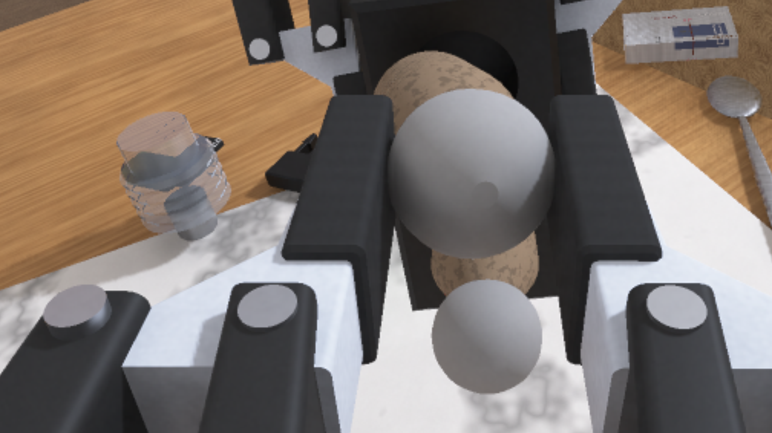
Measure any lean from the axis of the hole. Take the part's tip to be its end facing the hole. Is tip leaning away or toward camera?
away

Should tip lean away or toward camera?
toward

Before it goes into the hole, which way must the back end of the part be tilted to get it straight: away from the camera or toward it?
The back end must be tilted 15.9° away from the camera.

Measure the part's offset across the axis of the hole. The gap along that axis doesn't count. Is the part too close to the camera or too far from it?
Too far

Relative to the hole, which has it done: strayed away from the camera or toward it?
away

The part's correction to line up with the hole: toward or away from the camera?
Toward

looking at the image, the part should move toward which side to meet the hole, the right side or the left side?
the right side

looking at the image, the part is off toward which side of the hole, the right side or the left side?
the left side

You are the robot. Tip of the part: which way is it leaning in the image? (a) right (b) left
b

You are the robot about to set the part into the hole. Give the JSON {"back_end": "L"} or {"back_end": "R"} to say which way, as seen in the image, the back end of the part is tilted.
{"back_end": "R"}
